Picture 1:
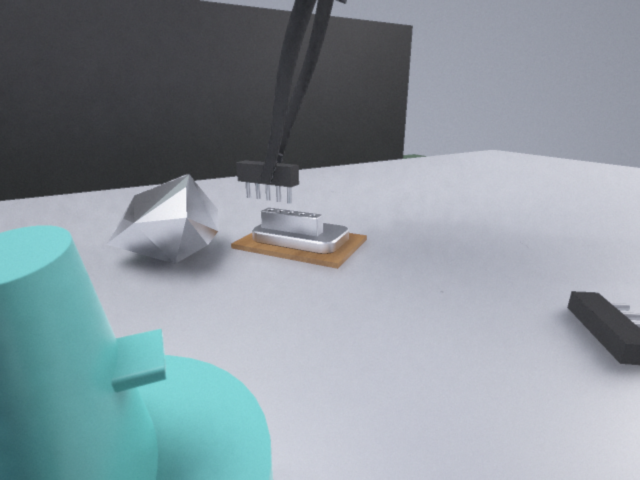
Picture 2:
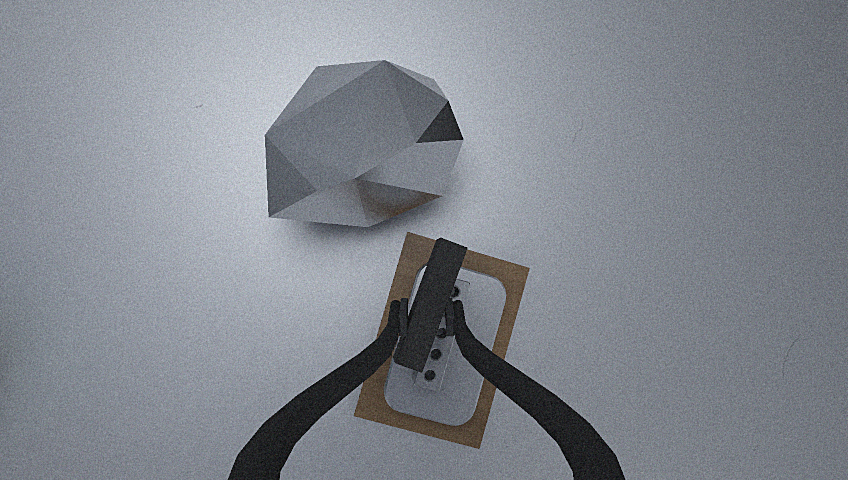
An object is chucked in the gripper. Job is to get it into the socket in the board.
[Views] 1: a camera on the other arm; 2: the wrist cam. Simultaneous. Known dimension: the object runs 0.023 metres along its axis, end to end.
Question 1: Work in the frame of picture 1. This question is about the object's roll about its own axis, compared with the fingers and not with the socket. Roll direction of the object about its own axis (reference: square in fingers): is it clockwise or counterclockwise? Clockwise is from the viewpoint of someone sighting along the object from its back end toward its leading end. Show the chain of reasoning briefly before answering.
Across its leading end, its midline runs from (247, 197) to (291, 203)
Square in the fingers, that would run from (242, 199) to (295, 200)
So it's rolled about 20° clockwise
Final answer: clockwise

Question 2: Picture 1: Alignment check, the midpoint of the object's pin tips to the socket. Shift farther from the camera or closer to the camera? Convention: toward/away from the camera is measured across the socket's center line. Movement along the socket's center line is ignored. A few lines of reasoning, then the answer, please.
Leading end at (268, 200), socket at (291, 212)
Gap along the axis ≈ 10.0 mm
Pushed straight in, it lands at (269, 215)
Its miss has a component of 1.8 px closer to the camera
Scale that way ≈ 0.44 px/mm
Offset = 1.8 / 0.44 = 4.1 mm
Final answer: farther

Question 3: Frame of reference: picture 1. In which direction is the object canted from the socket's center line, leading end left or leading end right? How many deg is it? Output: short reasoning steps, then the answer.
Leading end at (268, 200)
10 mm back along its center line: (267, 184)
If it were straight, that would be at (267, 184)
The difference has a component of 0.1 px left
At about 1.61 px/mm, that's 0.1 / 1.61 = 0.1 mm
Its back end leans asin(0.1 / 10) = 1° that way, so its leading end points right
Final answer: 1° right

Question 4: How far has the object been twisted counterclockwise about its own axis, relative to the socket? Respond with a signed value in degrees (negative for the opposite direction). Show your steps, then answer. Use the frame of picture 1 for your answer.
Across its leading end, its midline runs from (247, 197) to (291, 203)
Matched to the socket, that would run from (245, 197) to (292, 202)
So it's rolled about 4° clockwise
Final answer: -4
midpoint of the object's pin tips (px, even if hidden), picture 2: (424, 300)
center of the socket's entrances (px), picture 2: (442, 333)
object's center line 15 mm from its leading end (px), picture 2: (428, 303)
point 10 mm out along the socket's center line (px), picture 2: (445, 336)
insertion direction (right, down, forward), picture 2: [-0.10, 0.02, 0.99]
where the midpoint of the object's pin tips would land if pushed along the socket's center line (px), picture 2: (421, 299)

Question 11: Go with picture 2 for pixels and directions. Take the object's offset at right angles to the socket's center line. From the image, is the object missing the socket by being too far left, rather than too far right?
Yes

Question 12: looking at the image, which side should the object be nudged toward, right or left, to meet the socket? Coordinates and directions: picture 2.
right
